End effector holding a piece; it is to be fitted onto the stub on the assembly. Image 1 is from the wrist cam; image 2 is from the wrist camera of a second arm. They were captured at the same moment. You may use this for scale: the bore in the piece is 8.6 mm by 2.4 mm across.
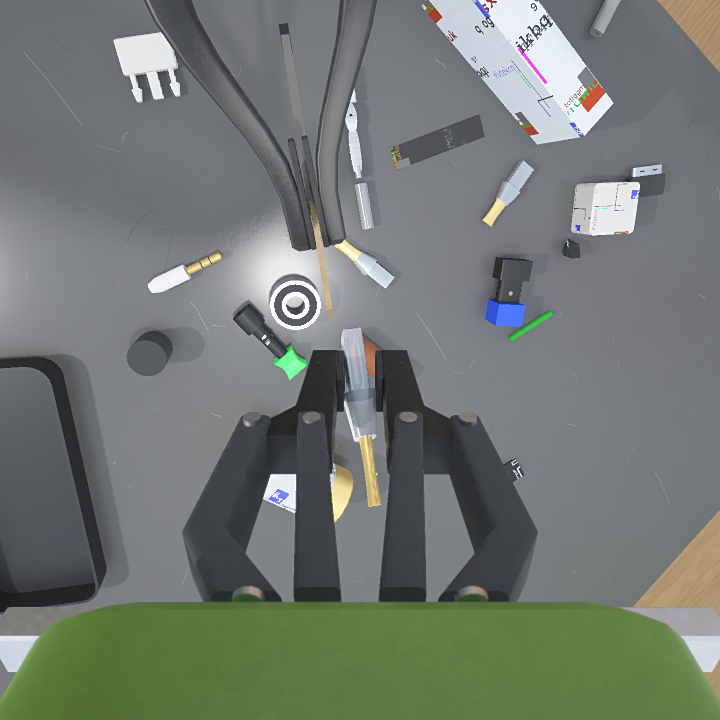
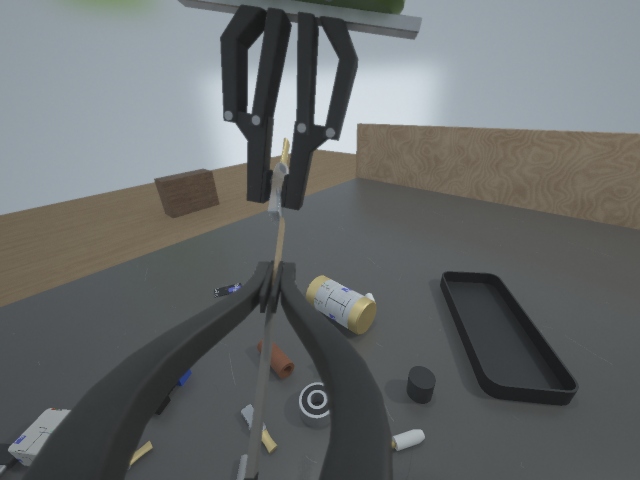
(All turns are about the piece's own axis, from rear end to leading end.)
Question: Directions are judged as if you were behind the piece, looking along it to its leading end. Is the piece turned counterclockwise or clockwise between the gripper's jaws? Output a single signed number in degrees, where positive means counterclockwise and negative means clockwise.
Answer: -5
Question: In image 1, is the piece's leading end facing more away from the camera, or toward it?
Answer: away
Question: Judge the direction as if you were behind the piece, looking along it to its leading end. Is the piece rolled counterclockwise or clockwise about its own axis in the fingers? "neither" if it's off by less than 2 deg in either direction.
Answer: clockwise
